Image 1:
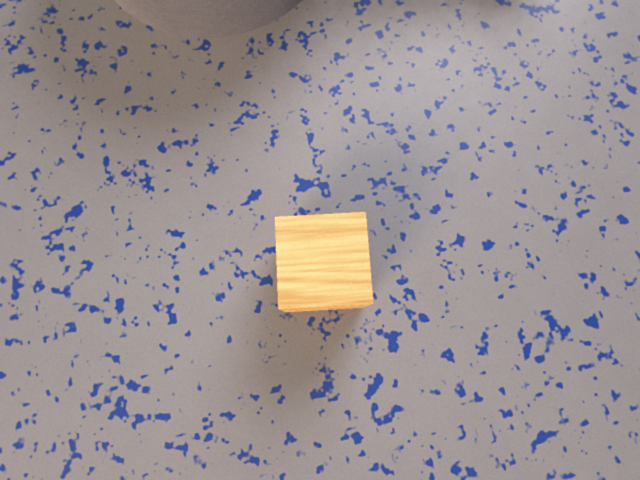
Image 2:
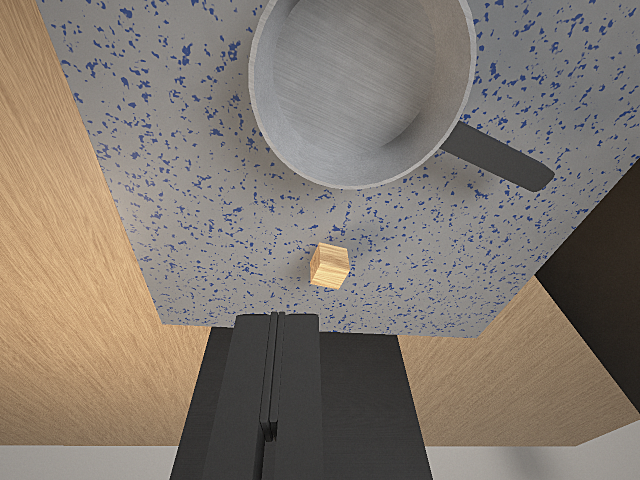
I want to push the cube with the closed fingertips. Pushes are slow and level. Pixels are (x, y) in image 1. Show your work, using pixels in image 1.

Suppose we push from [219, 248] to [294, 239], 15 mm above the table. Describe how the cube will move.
Center of mass: [322, 265]
Looking along the push, its line passes 14 mm left of the center of mass.
Pushing on the left turns it clockwise.
Answer: It slides, and turns clockwise by about 30° (seen from above).
